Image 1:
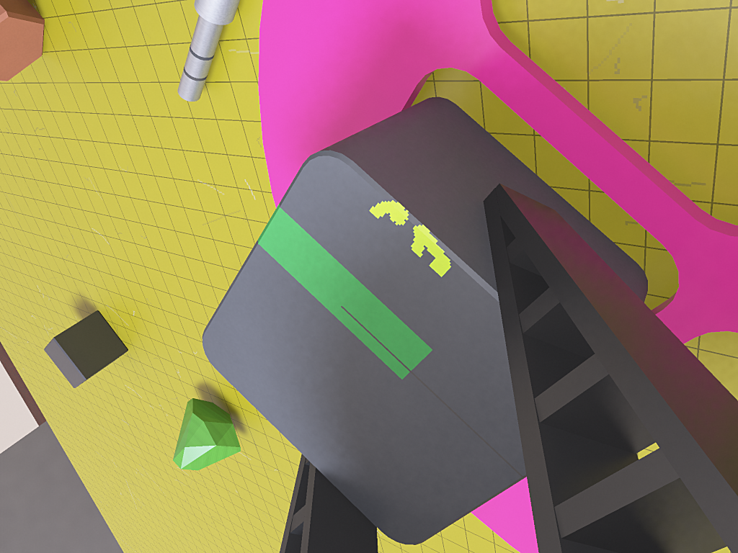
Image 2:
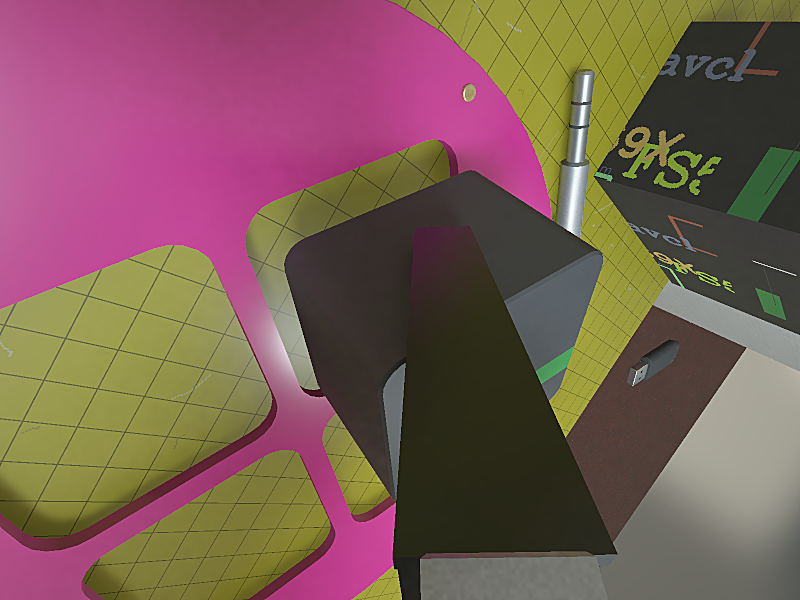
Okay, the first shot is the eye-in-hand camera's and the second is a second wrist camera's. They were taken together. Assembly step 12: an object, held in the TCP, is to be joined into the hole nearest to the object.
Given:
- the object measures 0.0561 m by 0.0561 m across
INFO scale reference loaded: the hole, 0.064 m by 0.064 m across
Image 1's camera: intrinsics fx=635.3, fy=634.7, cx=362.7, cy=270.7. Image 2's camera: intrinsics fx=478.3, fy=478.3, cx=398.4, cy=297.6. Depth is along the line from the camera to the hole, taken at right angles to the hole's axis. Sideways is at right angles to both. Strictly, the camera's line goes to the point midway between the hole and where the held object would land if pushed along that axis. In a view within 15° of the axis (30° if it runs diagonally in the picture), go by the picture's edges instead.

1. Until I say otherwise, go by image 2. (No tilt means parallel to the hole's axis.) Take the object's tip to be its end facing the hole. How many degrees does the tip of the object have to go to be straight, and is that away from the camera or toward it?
8°, away from the camera
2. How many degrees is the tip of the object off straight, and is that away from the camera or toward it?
8°, toward the camera
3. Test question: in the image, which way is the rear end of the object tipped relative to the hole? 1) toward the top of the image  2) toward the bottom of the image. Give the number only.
2
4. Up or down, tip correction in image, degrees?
Down 8°
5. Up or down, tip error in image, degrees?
Up 8°
